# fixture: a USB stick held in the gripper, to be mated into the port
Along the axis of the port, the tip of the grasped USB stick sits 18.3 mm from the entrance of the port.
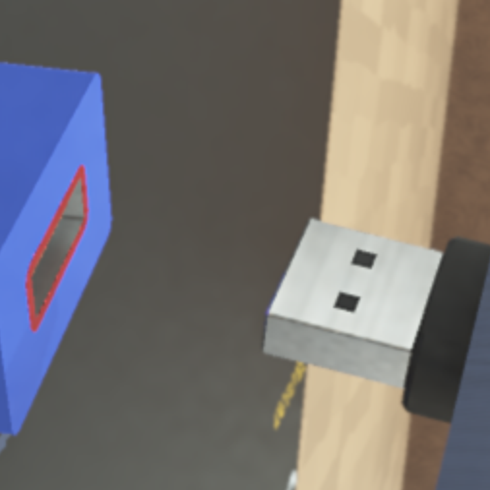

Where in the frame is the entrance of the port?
(58, 245)
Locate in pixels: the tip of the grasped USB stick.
(285, 282)
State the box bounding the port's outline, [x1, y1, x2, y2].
[30, 175, 84, 319]
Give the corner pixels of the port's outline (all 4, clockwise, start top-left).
(80, 175), (84, 219), (35, 319), (30, 275)
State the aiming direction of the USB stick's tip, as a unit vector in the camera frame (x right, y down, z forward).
[-0.97, -0.25, 0.01]
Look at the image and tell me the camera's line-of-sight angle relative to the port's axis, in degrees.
74°
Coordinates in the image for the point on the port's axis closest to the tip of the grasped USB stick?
(283, 270)
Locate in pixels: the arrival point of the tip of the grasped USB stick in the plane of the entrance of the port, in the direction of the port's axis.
(63, 258)
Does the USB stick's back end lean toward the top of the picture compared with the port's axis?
no
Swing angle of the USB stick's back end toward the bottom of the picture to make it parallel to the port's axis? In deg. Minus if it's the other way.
-8
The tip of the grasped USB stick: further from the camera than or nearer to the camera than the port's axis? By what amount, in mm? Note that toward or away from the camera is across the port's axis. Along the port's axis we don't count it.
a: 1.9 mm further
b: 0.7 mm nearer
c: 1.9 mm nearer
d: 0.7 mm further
a
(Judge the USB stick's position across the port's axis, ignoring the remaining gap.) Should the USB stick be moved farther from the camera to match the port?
No
